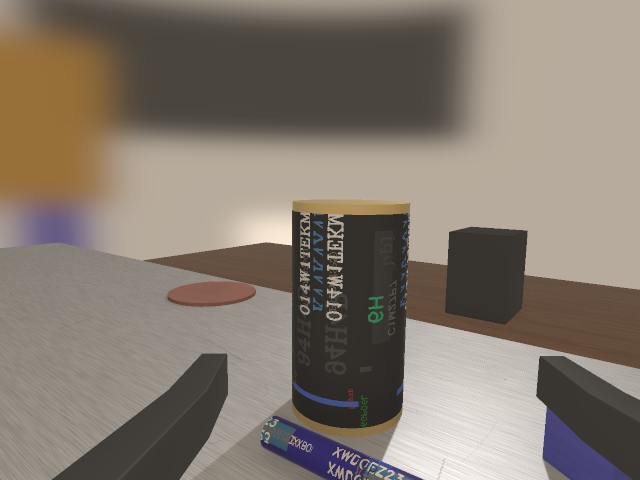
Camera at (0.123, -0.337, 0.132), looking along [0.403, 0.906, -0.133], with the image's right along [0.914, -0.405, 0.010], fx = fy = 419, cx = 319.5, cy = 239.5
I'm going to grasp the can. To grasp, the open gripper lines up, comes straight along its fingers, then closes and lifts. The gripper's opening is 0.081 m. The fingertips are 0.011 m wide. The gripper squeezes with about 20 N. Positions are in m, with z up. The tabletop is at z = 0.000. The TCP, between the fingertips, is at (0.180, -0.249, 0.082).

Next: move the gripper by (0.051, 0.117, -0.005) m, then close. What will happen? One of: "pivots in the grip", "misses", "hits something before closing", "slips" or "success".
success

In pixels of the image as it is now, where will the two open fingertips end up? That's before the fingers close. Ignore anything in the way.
(275, 280) and (419, 281)

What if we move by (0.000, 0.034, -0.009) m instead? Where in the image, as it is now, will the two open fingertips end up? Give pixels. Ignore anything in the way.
(207, 358) and (447, 359)

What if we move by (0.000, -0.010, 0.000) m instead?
(236, 391) and (572, 393)

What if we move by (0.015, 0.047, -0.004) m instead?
(242, 325) and (456, 327)
